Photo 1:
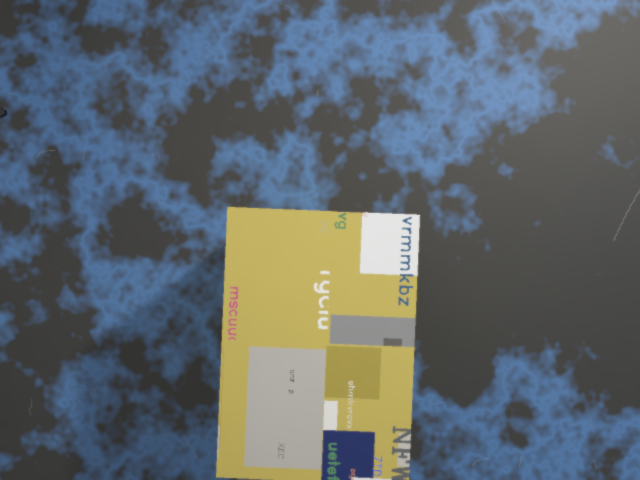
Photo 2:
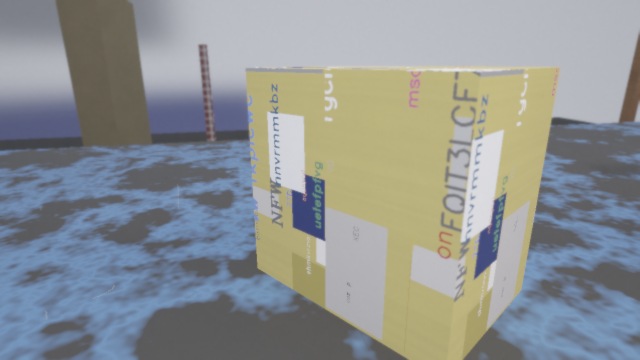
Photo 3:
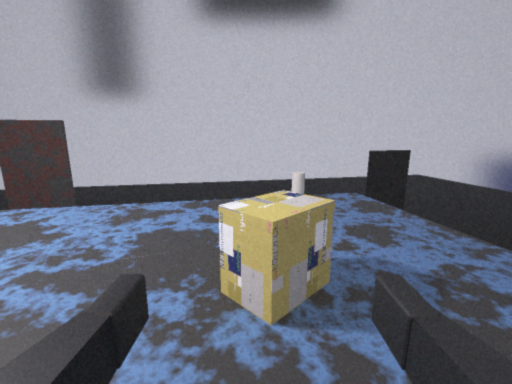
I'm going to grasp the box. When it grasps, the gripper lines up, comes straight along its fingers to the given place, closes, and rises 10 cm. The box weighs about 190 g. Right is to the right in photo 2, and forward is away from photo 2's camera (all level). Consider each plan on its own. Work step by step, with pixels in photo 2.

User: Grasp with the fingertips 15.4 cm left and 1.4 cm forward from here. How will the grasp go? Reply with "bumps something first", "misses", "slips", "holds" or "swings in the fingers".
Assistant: Open fingertips: (551, 16) and (453, 35)
Their height above the table: 11.3 cm
Way in: clear.
Between the pads: nothing. They close 0.6 cm to the side of it.
Answer: misses

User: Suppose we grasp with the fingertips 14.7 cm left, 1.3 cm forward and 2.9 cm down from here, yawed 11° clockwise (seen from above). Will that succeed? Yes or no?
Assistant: Open fingertips: (530, 119) and (477, 96)
Their height above the table: 8.4 cm
Way in: clear.
The fingers overlap it by 2.2 cm from their tips.
They meet a corner or a slope.
That's too steep for friction to hold.
Answer: No
